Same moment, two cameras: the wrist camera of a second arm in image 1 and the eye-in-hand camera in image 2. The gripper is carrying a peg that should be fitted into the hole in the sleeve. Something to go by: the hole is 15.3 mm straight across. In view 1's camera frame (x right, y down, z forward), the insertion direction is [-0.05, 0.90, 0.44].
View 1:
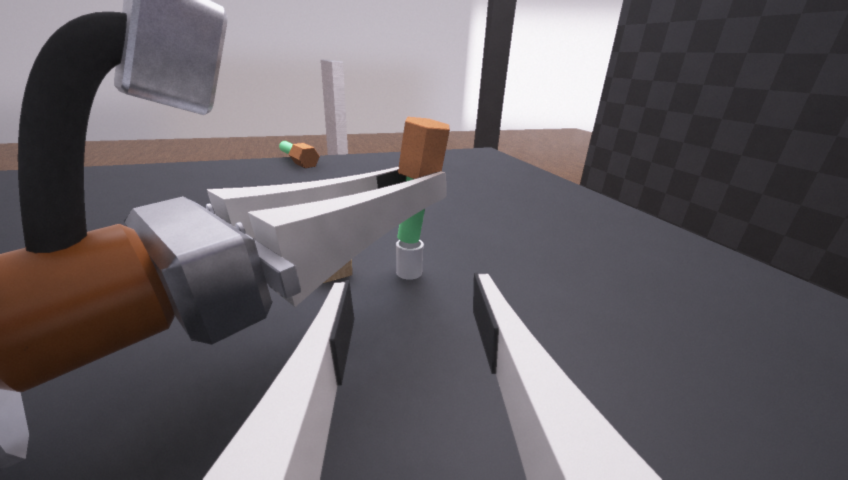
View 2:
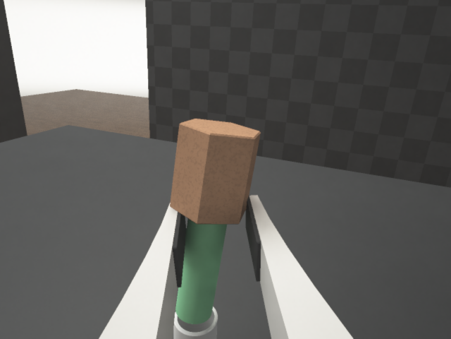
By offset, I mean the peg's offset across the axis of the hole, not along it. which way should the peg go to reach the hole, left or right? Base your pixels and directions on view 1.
right

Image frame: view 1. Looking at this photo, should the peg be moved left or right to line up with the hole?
It should be moved right.

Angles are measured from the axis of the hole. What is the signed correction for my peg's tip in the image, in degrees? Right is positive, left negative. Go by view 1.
7°

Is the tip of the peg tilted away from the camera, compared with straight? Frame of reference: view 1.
Yes

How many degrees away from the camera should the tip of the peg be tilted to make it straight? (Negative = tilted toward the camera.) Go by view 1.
-2°
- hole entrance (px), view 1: (409, 243)
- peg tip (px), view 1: (408, 237)
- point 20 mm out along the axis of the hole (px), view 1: (410, 215)
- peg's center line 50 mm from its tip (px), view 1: (420, 165)
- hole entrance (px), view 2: (195, 316)
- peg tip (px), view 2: (193, 310)
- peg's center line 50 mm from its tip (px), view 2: (211, 195)
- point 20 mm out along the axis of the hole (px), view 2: (196, 276)
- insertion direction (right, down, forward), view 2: [-0.06, 0.94, 0.34]
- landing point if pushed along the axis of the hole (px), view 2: (193, 317)
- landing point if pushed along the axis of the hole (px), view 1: (408, 243)
